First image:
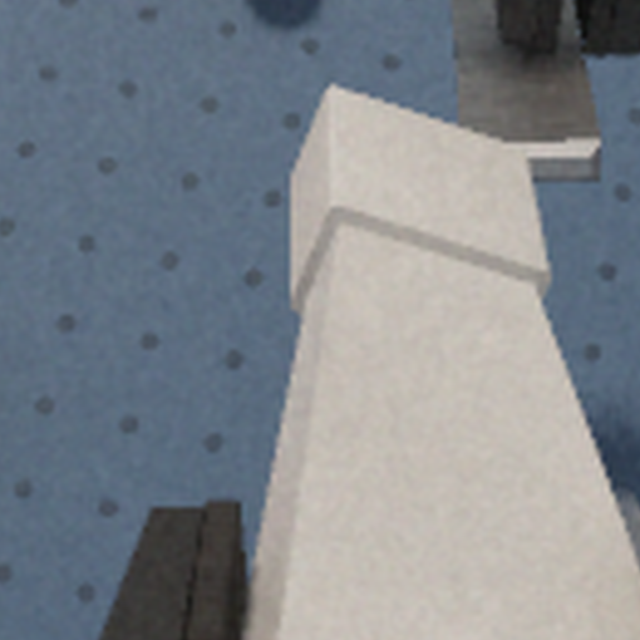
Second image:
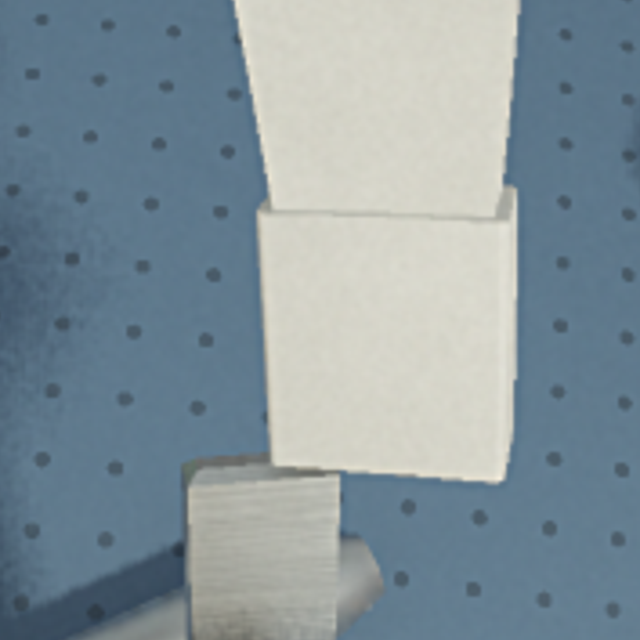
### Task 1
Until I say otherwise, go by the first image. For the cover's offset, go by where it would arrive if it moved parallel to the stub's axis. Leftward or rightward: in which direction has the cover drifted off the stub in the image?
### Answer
Leftward
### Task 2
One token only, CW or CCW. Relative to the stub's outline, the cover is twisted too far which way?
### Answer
CW
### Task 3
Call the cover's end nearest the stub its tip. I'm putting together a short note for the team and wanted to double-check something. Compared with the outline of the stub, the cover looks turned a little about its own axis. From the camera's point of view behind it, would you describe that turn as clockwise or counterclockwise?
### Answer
Clockwise
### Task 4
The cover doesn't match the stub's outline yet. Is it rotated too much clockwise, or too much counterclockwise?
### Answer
It's rotated too much clockwise.
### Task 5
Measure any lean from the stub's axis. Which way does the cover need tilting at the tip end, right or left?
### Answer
Right
